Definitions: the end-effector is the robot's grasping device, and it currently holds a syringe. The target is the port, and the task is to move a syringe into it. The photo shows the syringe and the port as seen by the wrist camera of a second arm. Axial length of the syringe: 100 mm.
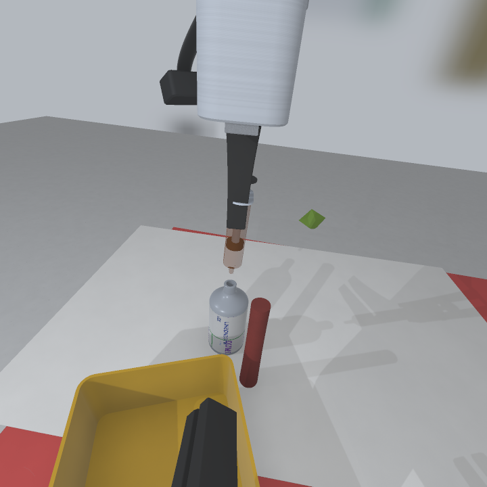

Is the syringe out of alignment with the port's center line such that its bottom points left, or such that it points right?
left
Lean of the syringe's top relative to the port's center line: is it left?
no
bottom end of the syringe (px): (231, 272)
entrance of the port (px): (230, 283)
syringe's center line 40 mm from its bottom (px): (235, 239)
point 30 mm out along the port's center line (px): (232, 260)
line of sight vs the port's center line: 48°
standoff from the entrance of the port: 15.7 mm
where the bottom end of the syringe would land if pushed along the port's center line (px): (230, 284)
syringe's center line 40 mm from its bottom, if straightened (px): (233, 239)
